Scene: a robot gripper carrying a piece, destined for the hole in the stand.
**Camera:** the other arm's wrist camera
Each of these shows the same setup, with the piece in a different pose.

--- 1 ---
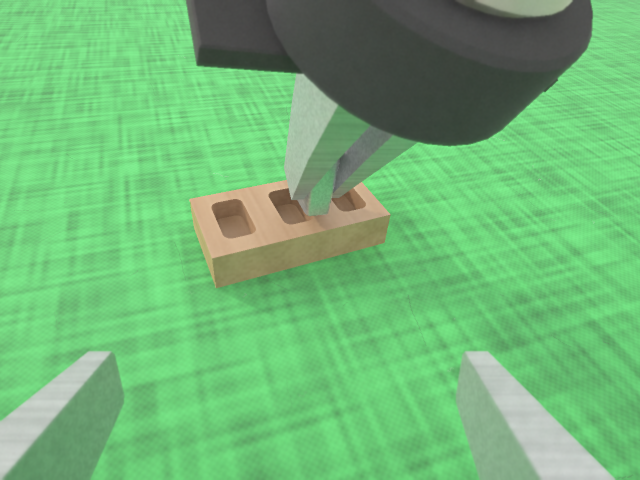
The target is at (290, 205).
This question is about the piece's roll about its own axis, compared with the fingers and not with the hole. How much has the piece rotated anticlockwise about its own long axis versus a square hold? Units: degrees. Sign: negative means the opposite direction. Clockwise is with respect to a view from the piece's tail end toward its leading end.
0
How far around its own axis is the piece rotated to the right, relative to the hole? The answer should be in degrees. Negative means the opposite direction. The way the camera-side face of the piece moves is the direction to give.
-3
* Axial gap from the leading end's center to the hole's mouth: 2 mm

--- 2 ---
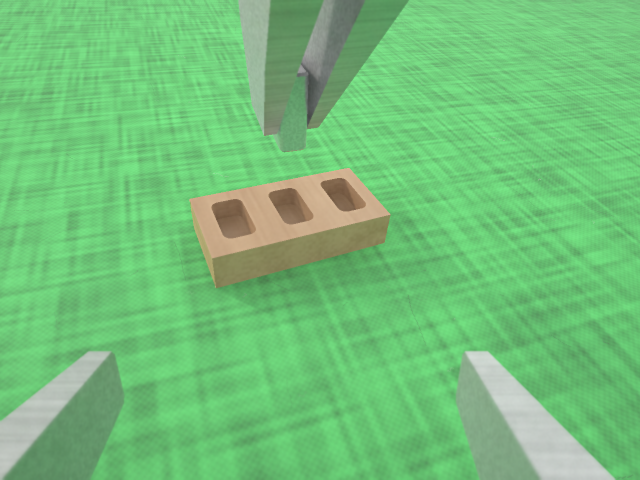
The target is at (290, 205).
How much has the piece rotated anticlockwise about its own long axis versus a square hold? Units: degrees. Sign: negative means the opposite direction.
-6
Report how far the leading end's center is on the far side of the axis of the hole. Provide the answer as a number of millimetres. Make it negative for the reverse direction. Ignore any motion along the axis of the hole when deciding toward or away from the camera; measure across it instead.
5
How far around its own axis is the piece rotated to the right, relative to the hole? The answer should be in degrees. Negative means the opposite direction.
-6
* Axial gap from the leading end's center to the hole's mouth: 27 mm

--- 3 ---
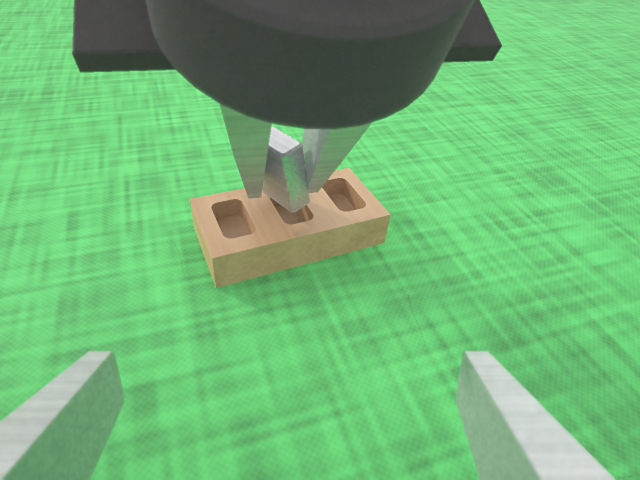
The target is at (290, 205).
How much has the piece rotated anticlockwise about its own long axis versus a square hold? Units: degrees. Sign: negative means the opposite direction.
30
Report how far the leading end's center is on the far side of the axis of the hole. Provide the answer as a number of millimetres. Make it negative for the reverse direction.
1
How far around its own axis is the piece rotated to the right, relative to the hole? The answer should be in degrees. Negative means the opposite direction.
19
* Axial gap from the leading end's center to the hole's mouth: 3 mm

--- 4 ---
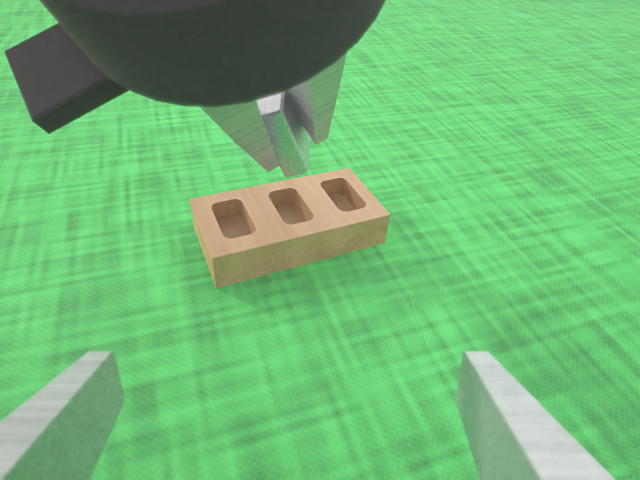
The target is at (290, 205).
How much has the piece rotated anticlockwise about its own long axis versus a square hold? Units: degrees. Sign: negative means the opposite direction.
-26
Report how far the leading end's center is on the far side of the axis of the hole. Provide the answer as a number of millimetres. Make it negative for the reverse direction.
4
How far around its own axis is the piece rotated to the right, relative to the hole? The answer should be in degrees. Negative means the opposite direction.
-26
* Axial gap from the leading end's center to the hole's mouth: 20 mm

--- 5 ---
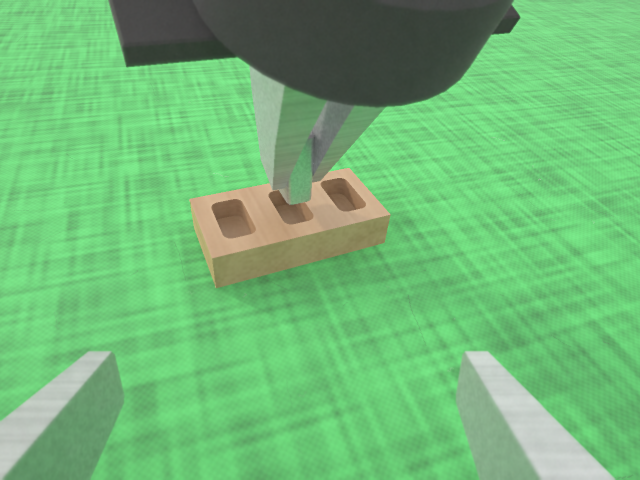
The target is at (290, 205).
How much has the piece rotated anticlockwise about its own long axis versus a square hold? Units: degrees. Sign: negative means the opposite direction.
0
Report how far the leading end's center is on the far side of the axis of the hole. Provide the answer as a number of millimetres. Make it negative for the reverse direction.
0
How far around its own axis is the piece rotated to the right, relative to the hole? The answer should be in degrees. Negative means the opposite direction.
0
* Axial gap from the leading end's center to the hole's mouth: 8 mm

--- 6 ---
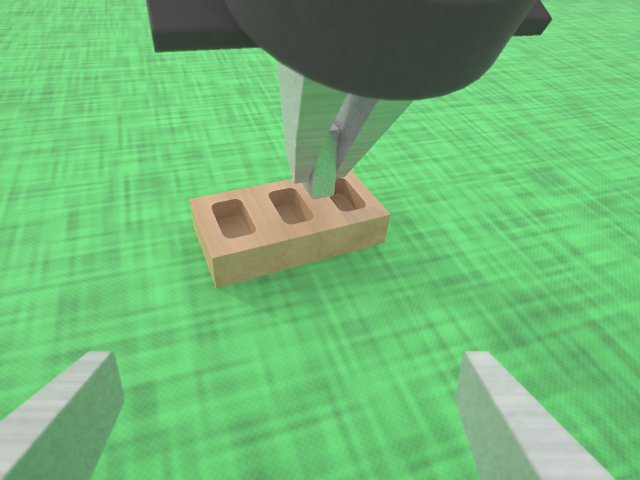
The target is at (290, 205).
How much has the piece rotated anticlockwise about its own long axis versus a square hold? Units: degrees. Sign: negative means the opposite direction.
3
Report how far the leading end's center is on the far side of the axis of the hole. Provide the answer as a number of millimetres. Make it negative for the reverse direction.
4
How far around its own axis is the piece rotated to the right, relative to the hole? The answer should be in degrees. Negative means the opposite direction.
-3
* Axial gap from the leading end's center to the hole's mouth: 8 mm

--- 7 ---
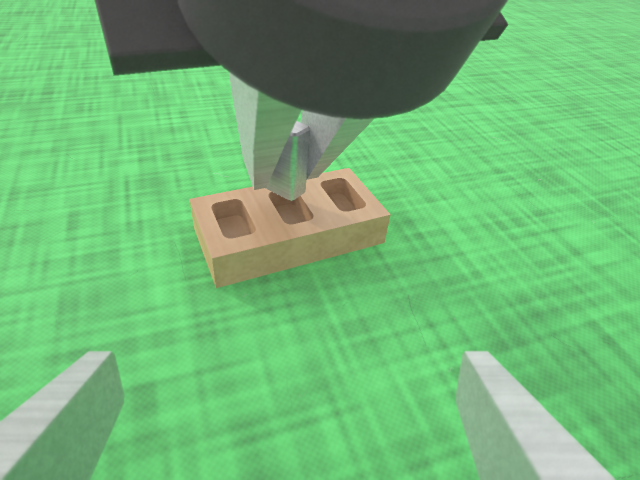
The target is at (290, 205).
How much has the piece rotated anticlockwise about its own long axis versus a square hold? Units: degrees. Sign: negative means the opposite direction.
30
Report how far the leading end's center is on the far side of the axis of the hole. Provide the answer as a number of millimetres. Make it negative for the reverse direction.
2
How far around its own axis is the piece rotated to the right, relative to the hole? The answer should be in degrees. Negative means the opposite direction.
30
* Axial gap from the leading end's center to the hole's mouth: 7 mm

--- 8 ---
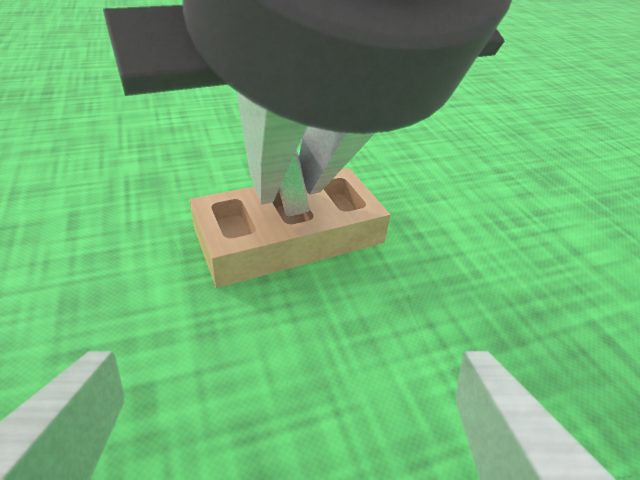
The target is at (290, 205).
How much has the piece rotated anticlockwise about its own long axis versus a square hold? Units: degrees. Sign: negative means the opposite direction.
-13
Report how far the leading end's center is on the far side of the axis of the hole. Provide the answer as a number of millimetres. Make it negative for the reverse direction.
2
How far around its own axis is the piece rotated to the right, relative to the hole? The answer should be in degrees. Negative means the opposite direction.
-13
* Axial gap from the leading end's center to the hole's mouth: 1 mm
